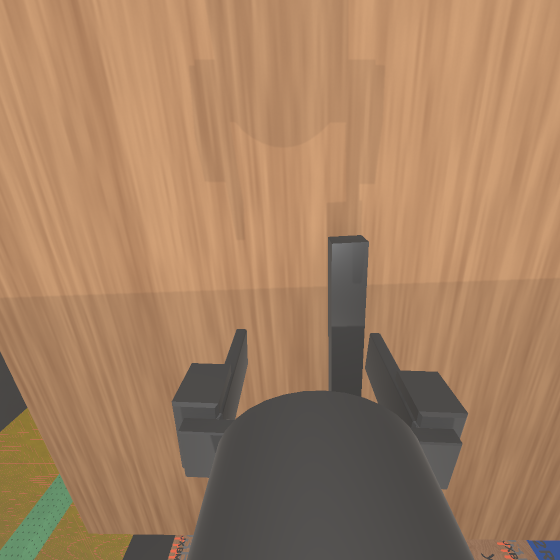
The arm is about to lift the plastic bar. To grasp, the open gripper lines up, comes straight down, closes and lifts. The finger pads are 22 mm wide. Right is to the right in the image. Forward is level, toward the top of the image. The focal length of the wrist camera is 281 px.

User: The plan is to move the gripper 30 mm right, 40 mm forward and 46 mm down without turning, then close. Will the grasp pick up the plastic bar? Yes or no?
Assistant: Yes
